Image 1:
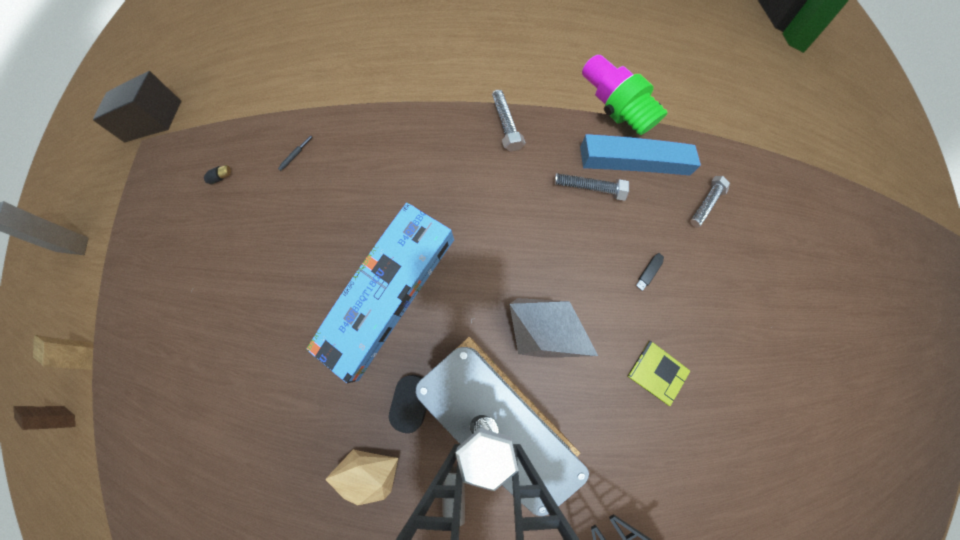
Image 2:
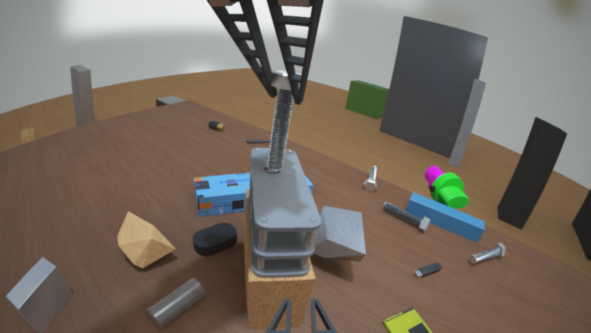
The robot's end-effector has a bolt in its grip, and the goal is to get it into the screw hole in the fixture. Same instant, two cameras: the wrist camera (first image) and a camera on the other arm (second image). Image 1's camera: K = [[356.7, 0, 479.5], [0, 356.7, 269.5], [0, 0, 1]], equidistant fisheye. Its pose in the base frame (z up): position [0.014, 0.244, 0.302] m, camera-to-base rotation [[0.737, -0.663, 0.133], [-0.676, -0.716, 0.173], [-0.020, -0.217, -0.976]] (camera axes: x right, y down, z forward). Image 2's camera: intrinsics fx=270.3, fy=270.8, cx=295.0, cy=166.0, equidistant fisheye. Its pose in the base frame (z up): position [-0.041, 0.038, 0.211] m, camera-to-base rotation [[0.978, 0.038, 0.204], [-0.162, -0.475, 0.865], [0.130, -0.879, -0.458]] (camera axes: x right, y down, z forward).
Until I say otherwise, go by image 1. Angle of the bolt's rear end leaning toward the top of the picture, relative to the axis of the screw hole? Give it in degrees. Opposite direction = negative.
3
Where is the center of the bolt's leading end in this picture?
(486, 428)
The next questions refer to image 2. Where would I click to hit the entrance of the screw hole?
(271, 170)
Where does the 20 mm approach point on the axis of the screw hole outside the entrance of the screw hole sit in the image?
(274, 145)
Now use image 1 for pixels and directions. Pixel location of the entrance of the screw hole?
(481, 426)
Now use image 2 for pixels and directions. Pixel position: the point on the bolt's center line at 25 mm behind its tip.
(279, 135)
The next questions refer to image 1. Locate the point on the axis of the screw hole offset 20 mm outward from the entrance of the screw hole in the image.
(481, 435)
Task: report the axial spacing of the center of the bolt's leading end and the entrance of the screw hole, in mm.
3.0
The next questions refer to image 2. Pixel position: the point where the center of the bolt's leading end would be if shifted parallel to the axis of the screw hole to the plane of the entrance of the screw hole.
(274, 171)
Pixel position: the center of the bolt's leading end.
(274, 167)
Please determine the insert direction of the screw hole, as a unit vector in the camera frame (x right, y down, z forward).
[-0.13, 0.88, 0.46]
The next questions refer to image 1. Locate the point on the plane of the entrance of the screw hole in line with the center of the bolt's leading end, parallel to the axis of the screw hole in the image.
(486, 426)
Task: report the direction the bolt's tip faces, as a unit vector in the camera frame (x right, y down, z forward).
[0.01, 0.27, 0.96]
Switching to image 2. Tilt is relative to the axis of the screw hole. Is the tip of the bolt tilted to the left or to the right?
The tip is tilted to the left.
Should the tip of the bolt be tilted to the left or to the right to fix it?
The tip should be tilted to the right.
